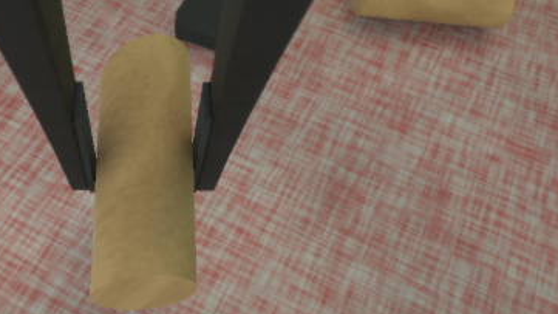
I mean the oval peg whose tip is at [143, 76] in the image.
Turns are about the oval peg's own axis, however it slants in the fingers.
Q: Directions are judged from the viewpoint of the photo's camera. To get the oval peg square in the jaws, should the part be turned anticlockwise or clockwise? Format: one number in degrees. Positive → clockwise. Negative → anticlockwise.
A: -18
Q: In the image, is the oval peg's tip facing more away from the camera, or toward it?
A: Away
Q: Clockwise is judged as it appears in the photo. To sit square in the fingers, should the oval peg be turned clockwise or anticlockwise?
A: Anticlockwise
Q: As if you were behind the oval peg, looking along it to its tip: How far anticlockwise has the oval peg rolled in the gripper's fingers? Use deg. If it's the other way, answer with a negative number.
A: -18
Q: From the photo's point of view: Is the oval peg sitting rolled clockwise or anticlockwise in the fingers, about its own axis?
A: Clockwise
